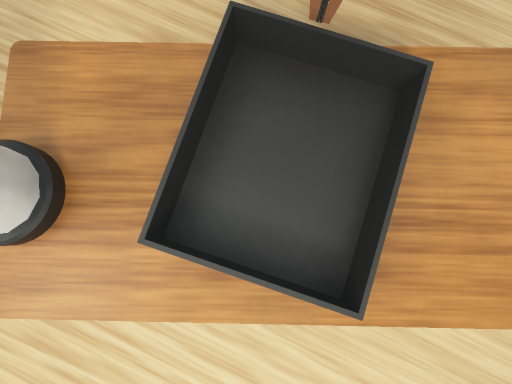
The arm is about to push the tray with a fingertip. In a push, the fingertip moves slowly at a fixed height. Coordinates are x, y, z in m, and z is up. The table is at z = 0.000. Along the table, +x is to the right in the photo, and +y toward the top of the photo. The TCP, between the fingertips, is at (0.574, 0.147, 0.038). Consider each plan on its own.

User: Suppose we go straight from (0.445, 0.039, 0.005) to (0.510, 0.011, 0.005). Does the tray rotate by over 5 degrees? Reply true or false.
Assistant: true

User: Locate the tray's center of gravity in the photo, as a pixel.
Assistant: (287, 159)

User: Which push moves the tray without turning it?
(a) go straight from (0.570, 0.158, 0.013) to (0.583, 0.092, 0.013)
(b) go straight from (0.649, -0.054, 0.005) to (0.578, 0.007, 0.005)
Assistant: (b)

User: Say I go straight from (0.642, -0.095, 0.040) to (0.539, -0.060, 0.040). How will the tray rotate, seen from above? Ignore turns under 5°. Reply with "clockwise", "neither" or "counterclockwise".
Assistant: clockwise

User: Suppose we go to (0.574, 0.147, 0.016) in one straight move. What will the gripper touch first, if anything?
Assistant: Nothing

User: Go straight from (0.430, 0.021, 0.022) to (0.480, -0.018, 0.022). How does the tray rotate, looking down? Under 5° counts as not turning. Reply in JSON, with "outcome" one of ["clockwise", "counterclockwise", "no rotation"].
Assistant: {"outcome": "counterclockwise"}

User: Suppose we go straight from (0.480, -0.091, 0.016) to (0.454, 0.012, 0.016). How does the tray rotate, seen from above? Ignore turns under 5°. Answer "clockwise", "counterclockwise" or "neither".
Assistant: clockwise
